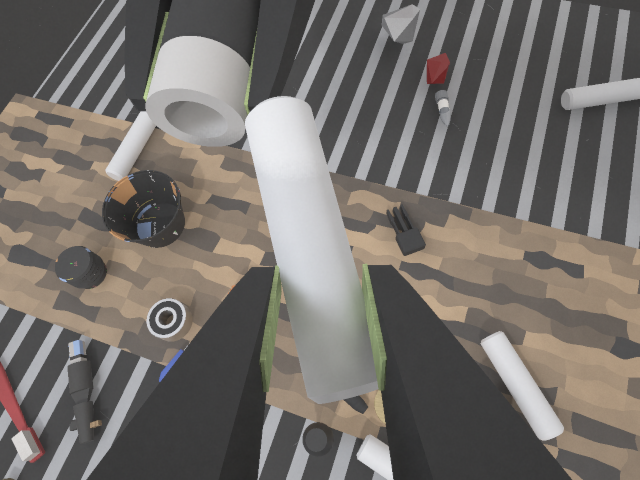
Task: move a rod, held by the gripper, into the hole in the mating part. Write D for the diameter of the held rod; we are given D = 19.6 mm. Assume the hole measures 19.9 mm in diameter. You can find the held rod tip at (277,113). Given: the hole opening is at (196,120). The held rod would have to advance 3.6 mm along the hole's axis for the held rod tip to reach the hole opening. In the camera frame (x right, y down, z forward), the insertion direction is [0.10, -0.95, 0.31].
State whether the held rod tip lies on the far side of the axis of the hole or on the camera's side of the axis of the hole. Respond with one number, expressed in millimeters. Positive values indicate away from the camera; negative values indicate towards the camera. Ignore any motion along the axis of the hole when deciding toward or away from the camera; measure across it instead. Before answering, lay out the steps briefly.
Tip at (277,113), hole at (196,120)
Gap along the axis ≈ 3.6 mm
Pushed straight in, it lands at (278,102)
Its miss has a component of 36.6 px towards the camera
Scale that way ≈ 1.86 px/mm
Offset = 36.6 / 1.86 = 19.7 mm
=> -19.7

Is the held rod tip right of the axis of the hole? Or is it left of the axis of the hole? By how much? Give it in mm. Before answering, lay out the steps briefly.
Tip at (277,113), hole at (196,120)
Gap along the axis ≈ 3.6 mm
Pushed straight in, it lands at (278,102)
Its miss has a component of 77.7 px right
Scale that way ≈ 3.36 px/mm
Offset = 77.7 / 3.36 = 23.1 mm
=> right, 23.1 mm

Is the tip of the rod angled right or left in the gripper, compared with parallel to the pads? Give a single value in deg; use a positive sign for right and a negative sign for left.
-13

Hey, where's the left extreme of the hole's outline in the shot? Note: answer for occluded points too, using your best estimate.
(164,113)

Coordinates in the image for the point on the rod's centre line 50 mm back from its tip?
(319,278)

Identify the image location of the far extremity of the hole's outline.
(196,136)

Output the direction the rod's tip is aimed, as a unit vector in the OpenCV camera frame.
[-0.24, -0.93, 0.27]

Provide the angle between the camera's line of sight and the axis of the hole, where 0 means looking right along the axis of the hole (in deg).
59°
